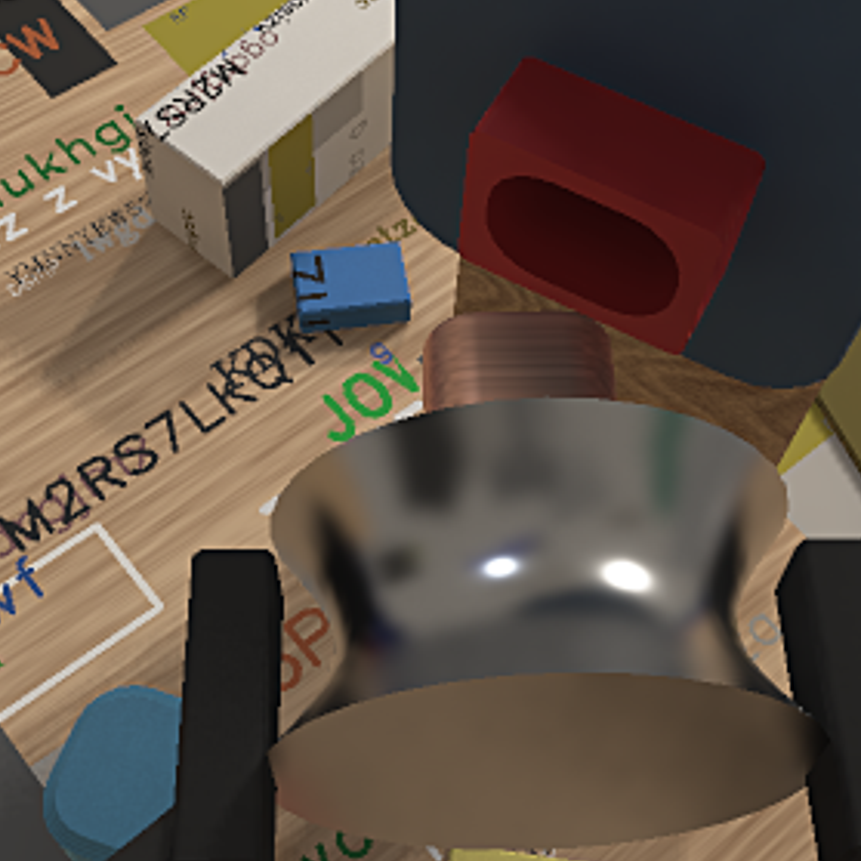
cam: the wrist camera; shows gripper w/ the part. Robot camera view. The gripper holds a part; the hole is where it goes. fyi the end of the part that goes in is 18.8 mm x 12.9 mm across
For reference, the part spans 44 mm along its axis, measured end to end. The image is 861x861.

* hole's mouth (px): (580, 248)
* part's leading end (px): (516, 347)
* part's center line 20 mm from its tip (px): (527, 523)
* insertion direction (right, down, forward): [0.46, -0.76, 0.45]
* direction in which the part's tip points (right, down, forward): [-0.02, -0.86, 0.51]
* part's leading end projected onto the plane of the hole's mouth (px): (566, 264)
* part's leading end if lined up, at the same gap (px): (529, 333)
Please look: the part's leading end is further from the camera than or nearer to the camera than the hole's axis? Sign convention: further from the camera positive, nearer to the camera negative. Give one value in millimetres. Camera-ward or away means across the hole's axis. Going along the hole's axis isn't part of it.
+3.6
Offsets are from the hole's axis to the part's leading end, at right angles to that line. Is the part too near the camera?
No
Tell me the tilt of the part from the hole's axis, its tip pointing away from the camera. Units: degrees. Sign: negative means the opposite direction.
+9
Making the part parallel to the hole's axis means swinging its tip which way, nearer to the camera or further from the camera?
nearer
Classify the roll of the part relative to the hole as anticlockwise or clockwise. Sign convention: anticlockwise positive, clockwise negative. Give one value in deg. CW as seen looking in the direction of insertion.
+3
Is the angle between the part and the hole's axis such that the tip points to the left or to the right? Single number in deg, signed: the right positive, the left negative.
-28
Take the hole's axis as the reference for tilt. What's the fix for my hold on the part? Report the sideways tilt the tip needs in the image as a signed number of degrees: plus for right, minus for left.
28°
